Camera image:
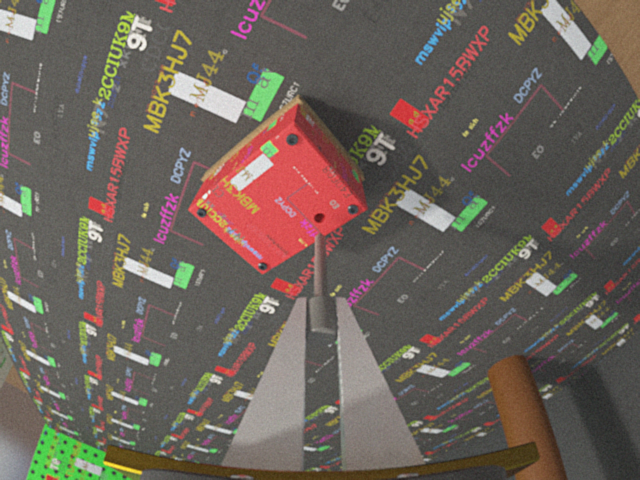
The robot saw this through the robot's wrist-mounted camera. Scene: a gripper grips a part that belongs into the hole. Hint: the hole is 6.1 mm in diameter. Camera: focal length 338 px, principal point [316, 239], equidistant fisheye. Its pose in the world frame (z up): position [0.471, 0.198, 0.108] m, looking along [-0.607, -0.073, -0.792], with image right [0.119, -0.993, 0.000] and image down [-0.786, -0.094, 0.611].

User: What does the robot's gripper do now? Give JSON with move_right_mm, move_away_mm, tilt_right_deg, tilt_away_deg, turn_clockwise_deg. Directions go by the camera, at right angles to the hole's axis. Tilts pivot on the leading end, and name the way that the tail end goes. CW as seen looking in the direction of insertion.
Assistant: {"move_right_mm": 0.0, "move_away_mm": 0.0, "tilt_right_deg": 0, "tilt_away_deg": 0, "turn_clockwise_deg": 0}
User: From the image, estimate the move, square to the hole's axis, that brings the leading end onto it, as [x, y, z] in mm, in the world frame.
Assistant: [0.0, 0.0, 0.0]
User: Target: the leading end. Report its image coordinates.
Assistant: [320, 234]
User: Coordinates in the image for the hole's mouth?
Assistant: [319, 218]
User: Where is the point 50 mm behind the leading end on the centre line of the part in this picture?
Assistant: [321, 319]
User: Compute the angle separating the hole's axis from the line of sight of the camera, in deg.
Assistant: 34.1 degrees
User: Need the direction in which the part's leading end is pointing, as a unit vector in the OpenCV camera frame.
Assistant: [0.00, -0.61, 0.79]
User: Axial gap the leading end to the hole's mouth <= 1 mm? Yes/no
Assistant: no
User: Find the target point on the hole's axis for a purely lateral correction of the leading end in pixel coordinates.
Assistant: [320, 234]
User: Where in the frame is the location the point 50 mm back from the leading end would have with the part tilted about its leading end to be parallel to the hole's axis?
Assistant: [321, 318]
